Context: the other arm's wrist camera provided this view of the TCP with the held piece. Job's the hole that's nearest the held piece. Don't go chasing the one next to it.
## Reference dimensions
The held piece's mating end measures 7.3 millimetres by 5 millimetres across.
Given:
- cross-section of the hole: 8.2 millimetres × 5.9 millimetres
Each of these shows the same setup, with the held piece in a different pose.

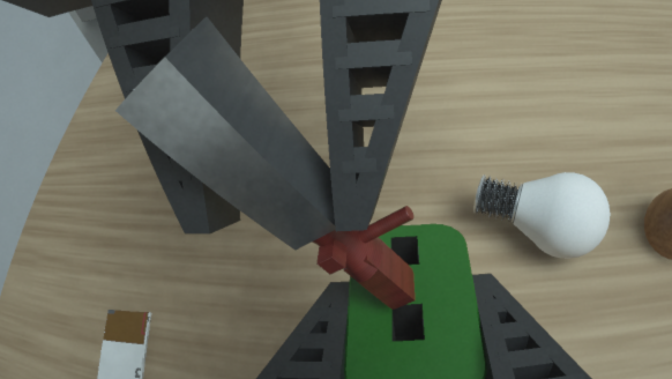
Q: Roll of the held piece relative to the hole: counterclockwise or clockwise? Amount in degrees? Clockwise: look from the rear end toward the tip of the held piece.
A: 0°

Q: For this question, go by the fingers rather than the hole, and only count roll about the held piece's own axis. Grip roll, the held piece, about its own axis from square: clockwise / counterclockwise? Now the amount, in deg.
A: 0°

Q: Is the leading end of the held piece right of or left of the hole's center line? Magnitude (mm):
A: 0.2 mm left

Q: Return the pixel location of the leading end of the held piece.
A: (404, 290)

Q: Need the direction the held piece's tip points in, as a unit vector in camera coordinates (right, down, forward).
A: [0.57, 0.66, 0.48]

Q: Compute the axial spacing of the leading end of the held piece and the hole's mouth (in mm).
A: 2.7

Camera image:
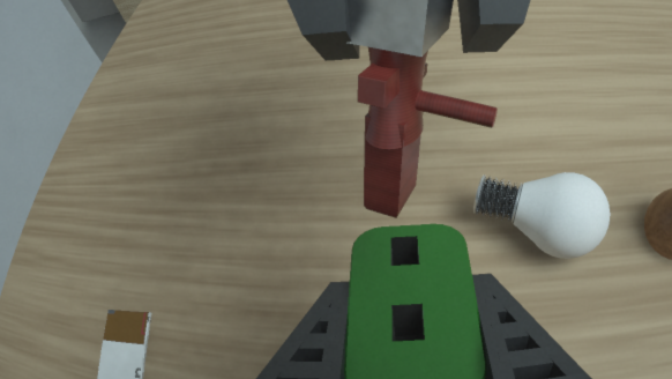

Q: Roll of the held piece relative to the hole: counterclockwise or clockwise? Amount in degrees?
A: 22° clockwise

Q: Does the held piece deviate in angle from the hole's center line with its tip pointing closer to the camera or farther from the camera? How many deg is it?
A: 1° closer

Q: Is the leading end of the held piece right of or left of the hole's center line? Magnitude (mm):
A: 1.2 mm left

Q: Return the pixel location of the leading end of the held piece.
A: (390, 199)

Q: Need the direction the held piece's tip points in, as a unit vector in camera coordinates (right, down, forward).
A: [-0.05, 0.83, 0.55]

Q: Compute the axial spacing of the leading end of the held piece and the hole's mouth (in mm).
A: 29.5

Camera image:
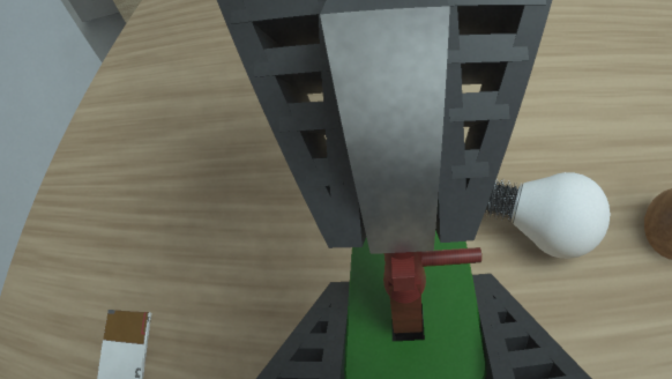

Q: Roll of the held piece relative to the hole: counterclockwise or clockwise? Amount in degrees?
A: 0°

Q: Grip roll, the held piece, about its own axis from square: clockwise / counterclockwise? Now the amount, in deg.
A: 0°

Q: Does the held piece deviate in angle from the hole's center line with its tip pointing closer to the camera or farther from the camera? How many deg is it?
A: 0°

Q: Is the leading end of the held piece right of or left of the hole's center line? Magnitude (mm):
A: 0.0 mm

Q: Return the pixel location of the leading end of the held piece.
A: (407, 317)

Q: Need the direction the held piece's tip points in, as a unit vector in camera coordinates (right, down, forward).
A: [0.05, 0.81, 0.58]

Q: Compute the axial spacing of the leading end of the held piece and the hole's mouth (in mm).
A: 1.5

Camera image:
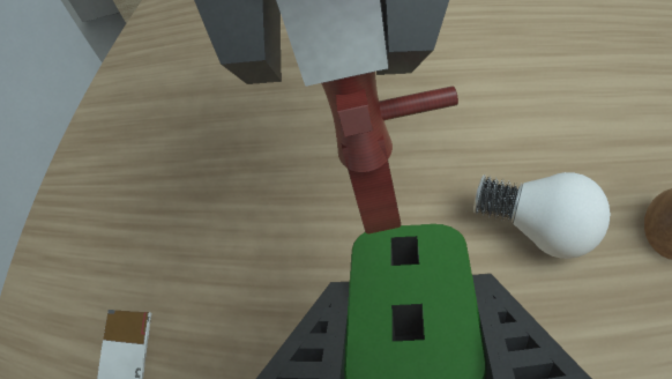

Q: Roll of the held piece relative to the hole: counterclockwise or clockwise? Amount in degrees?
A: 8° counterclockwise

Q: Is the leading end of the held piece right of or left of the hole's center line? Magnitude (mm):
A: 2.7 mm left

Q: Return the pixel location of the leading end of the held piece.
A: (381, 215)

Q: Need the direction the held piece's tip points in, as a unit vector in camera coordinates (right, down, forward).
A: [0.15, 0.80, 0.57]

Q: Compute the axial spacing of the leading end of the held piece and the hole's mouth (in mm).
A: 27.9
